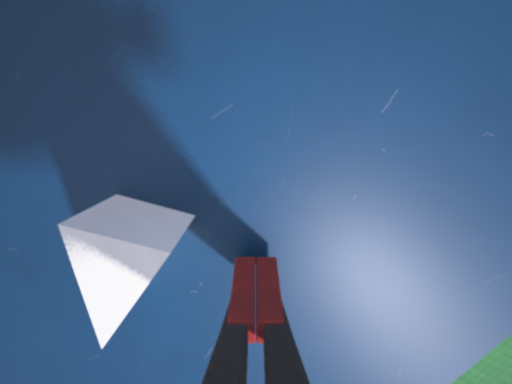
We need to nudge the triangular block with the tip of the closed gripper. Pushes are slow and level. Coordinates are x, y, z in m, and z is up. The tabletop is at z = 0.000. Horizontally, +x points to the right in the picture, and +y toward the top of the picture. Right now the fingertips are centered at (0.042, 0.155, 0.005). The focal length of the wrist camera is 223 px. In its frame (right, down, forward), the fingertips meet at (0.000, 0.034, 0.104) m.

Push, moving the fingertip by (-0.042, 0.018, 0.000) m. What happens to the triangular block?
It slides, and turns counterclockwise by about 35° (seen from above).
